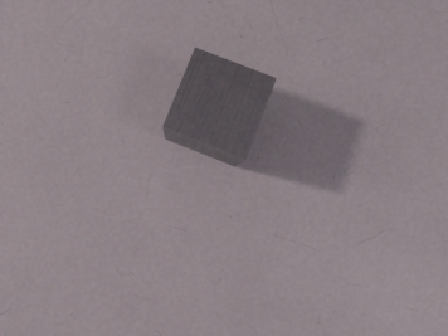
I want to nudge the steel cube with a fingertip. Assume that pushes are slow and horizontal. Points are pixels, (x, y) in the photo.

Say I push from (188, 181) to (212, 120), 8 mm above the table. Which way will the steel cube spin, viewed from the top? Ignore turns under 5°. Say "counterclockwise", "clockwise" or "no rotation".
no rotation

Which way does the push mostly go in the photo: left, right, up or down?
up
